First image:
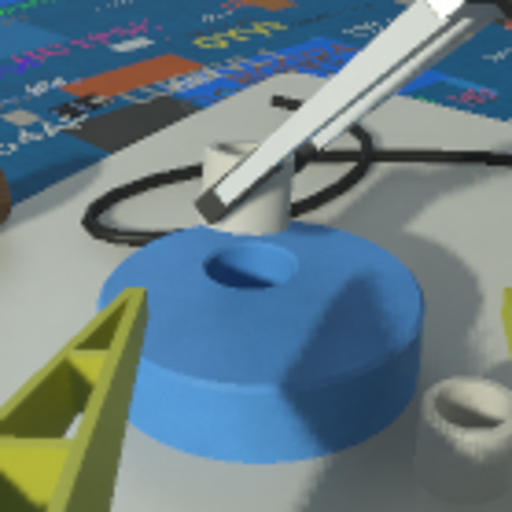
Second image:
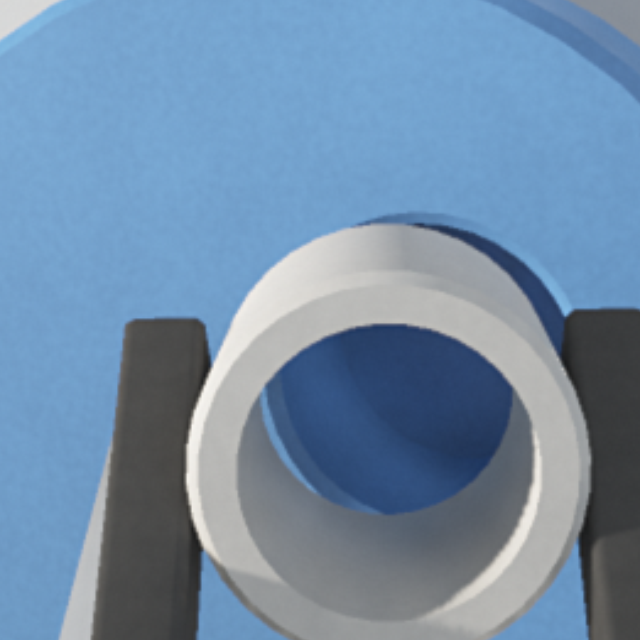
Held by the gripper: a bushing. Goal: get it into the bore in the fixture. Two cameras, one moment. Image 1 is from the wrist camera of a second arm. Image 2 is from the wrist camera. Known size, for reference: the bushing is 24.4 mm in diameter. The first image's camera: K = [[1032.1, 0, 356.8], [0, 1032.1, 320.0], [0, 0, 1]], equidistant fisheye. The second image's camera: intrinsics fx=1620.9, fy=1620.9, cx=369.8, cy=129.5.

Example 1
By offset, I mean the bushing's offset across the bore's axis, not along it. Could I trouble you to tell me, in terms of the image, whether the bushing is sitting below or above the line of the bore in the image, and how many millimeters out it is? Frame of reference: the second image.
Above, 2 mm
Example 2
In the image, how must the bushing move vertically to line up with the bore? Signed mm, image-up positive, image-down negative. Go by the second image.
-2 mm
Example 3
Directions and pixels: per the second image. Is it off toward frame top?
Yes
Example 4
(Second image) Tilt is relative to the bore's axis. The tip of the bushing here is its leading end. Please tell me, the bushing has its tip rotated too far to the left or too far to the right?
Too far to the left.
